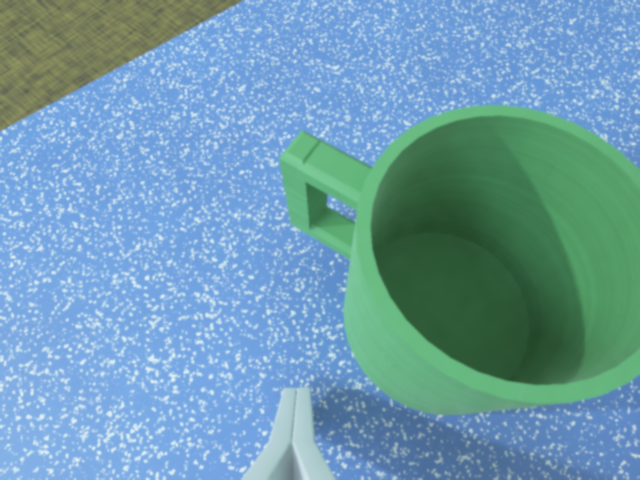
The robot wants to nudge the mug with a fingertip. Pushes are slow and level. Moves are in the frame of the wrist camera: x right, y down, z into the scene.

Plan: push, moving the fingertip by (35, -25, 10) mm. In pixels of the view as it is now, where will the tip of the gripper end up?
(392, 329)

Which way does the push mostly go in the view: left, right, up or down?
right

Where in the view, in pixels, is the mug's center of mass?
(444, 280)

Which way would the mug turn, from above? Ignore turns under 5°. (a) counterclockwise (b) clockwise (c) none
c
